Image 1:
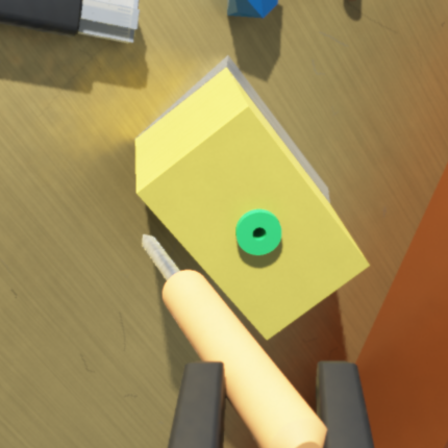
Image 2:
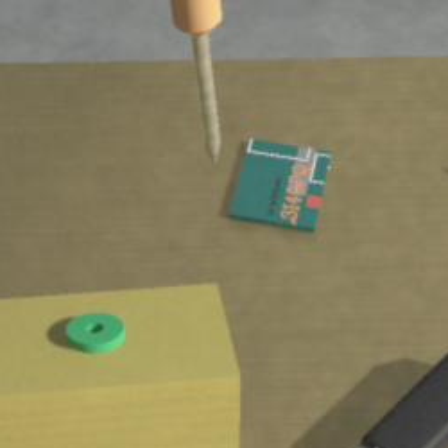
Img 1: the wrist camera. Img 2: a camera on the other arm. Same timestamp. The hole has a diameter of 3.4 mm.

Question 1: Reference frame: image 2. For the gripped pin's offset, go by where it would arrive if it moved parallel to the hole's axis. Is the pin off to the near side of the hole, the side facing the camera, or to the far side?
far
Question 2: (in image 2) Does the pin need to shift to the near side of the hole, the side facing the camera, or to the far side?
near
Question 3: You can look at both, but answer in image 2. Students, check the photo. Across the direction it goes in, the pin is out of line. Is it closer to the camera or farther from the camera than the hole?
Farther
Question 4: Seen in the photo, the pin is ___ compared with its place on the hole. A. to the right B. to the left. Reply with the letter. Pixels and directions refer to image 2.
A
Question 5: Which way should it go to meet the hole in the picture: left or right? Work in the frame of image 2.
Left
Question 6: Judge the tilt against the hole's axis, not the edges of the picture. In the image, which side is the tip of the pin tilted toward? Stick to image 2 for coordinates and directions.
Right
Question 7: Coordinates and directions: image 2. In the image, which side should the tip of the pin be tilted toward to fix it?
Left
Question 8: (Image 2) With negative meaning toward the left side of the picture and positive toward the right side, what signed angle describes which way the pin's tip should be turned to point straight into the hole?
-6°
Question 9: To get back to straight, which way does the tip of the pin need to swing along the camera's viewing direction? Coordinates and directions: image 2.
Toward the camera
